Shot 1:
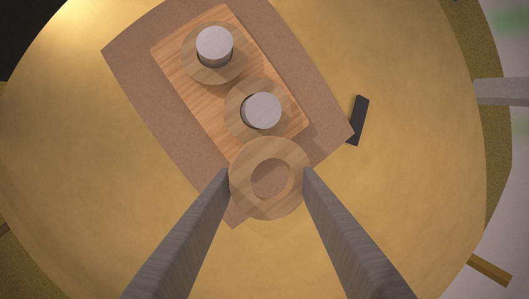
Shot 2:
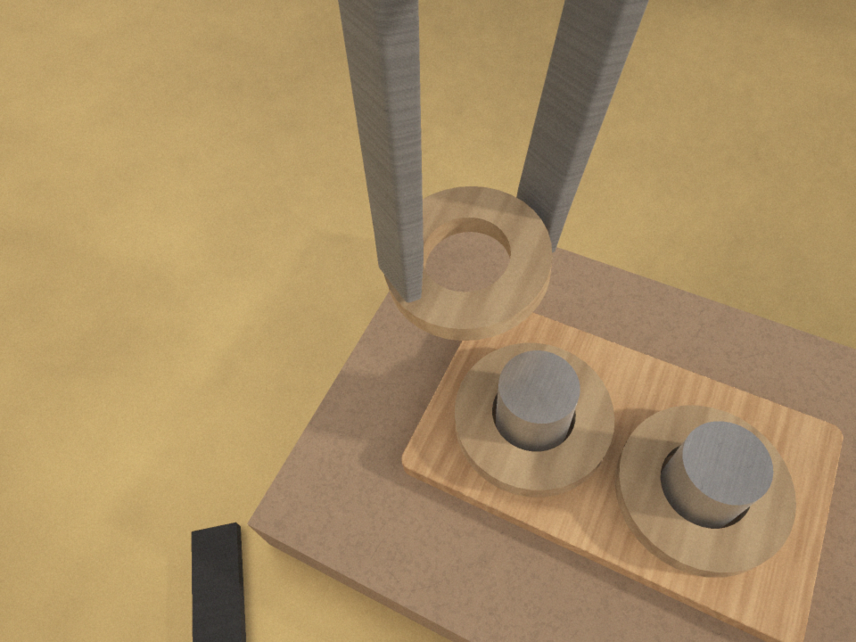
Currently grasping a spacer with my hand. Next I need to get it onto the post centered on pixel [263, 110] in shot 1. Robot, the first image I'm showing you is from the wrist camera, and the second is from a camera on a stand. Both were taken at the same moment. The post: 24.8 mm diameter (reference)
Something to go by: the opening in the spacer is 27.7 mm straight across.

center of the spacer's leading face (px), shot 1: (268,177)
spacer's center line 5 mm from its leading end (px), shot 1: (271,179)
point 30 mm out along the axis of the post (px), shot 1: (275,108)
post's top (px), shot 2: (539,385)
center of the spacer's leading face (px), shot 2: (467,267)
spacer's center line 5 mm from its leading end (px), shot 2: (466,258)
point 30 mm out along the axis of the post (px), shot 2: (549,337)
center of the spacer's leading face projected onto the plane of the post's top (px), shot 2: (467,288)
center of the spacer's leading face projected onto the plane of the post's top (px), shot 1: (264,172)

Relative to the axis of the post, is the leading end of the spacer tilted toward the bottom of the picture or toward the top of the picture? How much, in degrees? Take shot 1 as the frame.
down, 1 degree

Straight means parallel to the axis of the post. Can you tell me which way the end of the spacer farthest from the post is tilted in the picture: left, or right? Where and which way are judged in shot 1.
Right

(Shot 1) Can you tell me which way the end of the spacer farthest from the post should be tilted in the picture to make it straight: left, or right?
Left

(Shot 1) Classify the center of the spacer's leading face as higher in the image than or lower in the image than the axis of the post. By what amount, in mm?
lower, 42.3 mm

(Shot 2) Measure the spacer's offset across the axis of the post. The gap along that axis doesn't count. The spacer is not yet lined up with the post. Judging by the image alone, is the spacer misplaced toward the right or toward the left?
Toward the left
